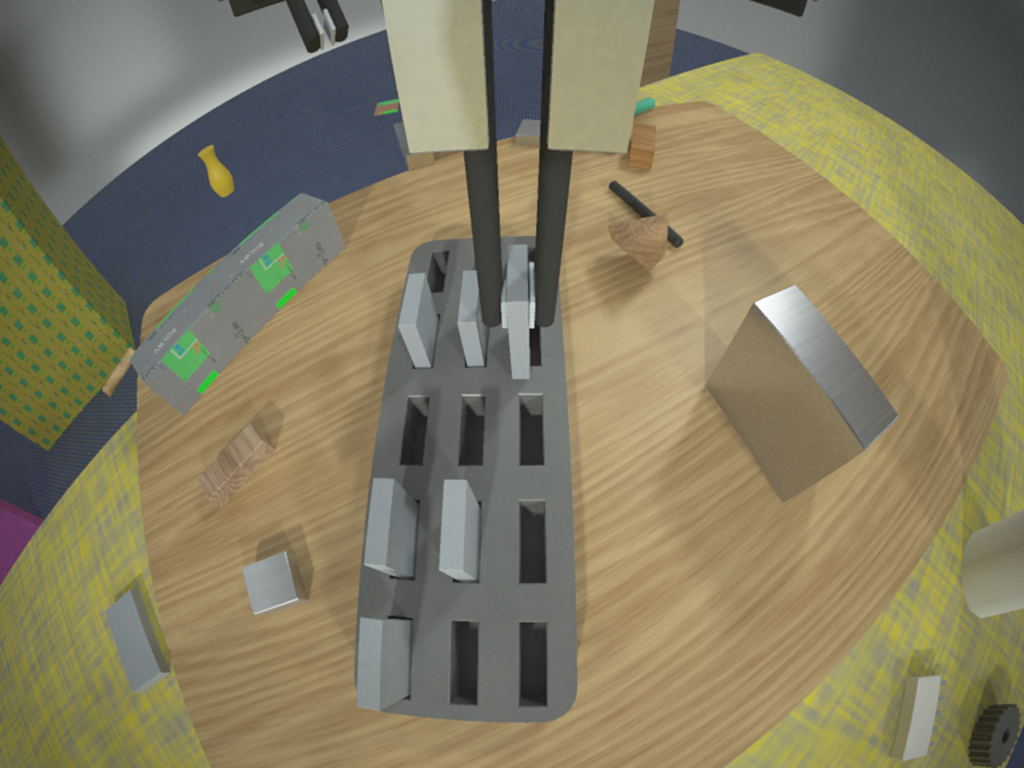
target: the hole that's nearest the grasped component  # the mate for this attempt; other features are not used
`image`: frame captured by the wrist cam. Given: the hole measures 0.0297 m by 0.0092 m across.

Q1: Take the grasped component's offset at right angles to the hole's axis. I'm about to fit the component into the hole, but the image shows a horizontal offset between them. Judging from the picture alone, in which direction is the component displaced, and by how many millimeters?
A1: Left, 3.9 mm.
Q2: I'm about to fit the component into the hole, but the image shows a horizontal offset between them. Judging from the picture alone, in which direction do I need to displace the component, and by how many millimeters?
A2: Right, 3.9 mm.
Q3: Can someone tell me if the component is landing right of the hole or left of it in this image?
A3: It's landing left of it.
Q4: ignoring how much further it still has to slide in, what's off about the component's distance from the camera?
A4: it's too close
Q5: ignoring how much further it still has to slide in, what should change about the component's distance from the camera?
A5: make it farther
